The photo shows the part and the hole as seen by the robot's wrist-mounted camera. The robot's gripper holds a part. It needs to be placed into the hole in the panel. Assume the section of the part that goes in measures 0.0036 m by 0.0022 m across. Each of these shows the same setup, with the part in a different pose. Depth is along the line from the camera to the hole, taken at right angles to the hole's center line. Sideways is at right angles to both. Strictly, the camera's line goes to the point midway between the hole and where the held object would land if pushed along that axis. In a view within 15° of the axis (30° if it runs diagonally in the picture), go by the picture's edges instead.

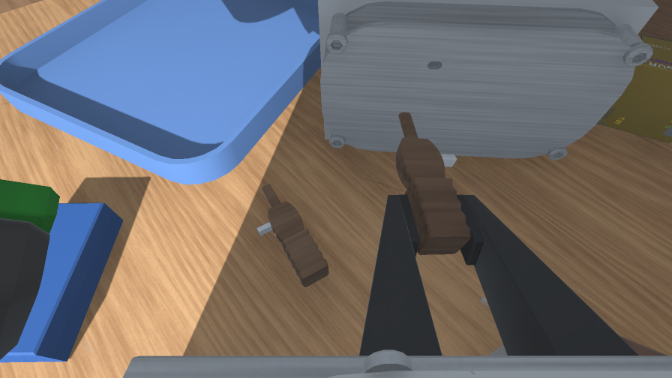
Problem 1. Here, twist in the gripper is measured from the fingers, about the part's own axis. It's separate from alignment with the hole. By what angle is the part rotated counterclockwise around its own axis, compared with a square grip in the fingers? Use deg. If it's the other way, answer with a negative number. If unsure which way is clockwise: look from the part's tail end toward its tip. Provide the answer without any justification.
-9
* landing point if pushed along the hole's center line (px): [402, 78]
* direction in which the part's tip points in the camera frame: [-0.10, -0.81, 0.58]

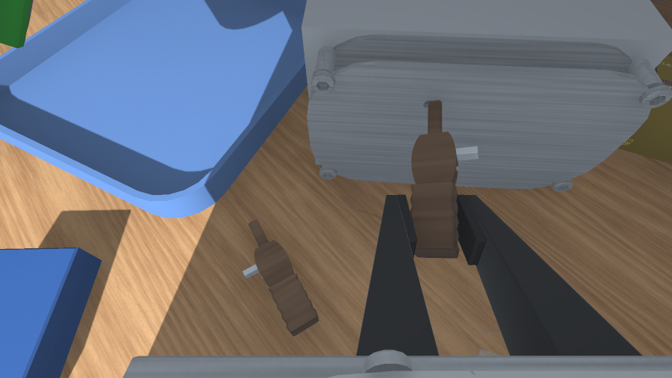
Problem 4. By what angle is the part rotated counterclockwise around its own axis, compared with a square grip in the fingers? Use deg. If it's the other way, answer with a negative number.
23
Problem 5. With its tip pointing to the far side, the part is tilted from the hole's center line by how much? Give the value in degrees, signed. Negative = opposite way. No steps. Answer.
-6
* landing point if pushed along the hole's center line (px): [434, 102]
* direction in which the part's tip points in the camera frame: [0.12, -0.91, 0.40]

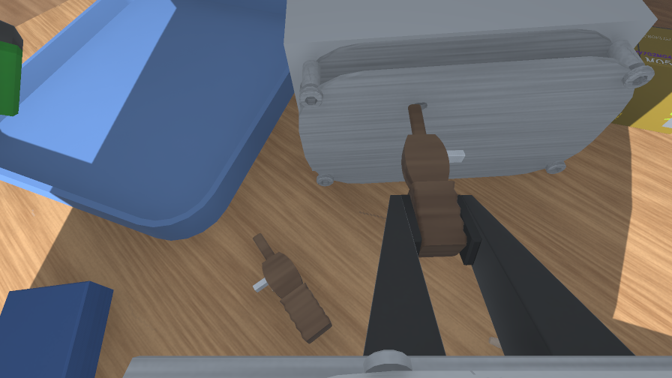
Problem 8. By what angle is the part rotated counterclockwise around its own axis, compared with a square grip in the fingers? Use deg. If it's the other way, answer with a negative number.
0
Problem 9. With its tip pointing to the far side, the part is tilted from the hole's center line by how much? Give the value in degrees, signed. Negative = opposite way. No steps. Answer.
-2
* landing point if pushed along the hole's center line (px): [414, 106]
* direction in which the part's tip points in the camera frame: [-0.03, -0.88, 0.47]

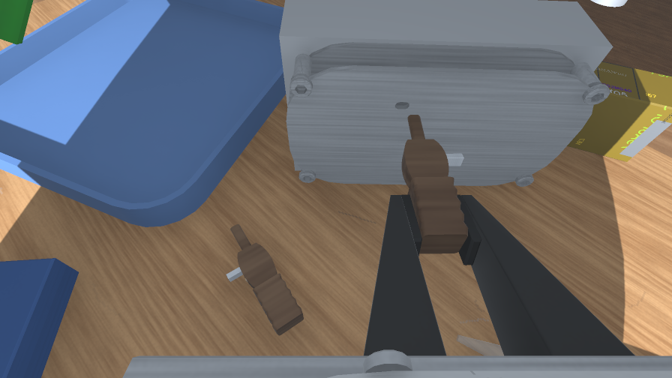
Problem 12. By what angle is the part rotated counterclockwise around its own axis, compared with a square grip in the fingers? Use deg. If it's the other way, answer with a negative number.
0
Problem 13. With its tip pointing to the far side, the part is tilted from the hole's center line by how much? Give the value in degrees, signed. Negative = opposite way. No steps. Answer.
3
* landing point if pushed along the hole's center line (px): [411, 106]
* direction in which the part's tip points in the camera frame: [-0.01, -0.79, 0.61]

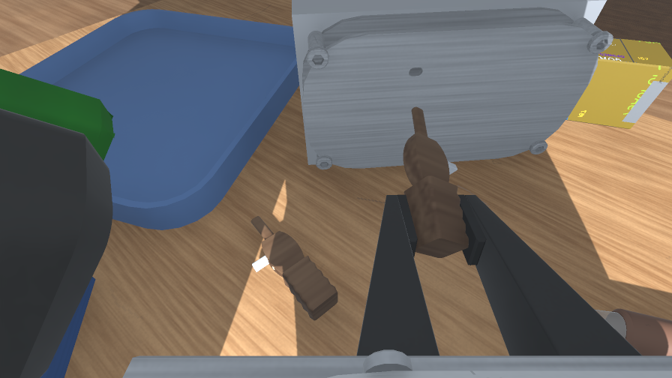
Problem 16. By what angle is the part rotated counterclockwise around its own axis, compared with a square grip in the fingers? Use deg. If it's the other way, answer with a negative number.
-32
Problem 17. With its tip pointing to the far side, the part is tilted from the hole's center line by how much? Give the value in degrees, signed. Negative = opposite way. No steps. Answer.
-6
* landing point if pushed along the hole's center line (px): [405, 81]
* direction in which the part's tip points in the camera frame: [0.00, -0.85, 0.53]
